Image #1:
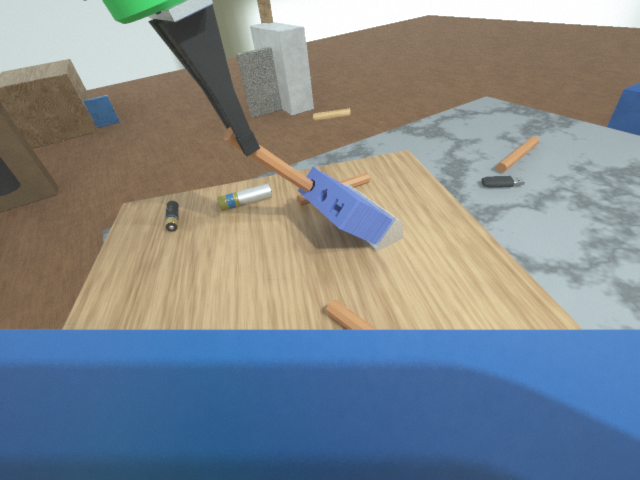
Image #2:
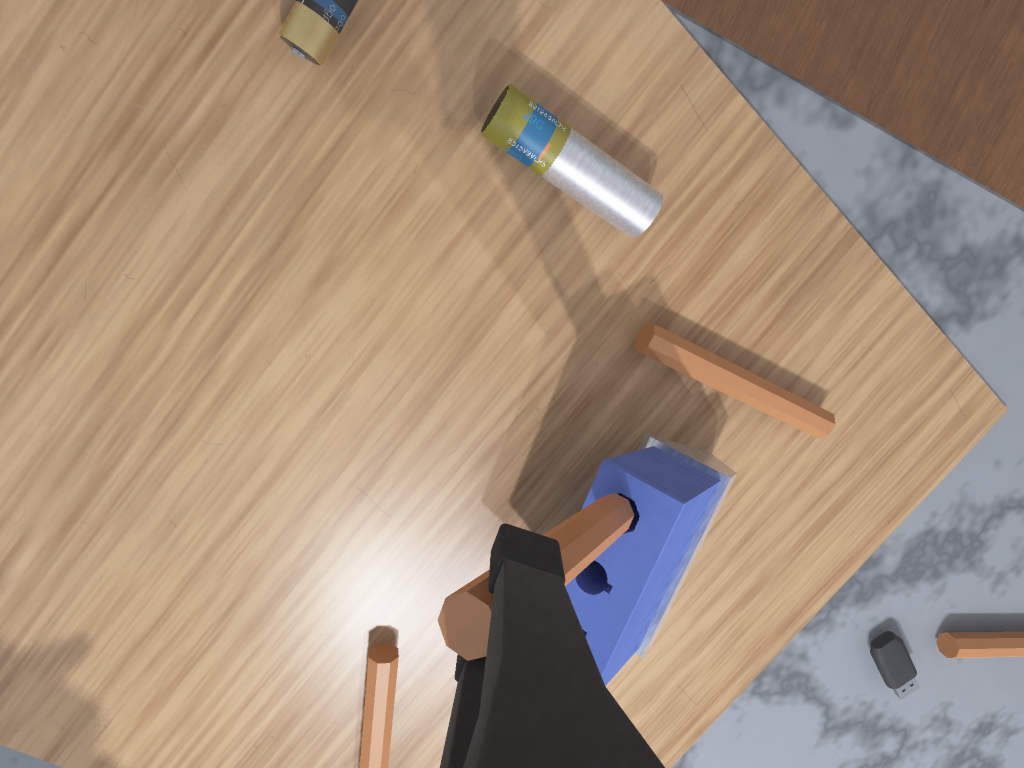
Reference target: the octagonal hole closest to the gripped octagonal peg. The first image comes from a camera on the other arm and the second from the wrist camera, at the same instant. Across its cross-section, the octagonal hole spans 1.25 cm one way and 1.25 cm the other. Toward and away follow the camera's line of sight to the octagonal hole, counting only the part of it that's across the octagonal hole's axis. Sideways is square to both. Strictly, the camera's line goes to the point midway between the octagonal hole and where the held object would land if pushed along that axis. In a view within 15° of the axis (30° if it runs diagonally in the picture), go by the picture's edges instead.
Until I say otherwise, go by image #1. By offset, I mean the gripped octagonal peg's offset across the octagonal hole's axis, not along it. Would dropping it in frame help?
No

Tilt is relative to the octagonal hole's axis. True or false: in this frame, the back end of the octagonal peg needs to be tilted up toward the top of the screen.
False

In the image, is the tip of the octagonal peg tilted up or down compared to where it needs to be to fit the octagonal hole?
down
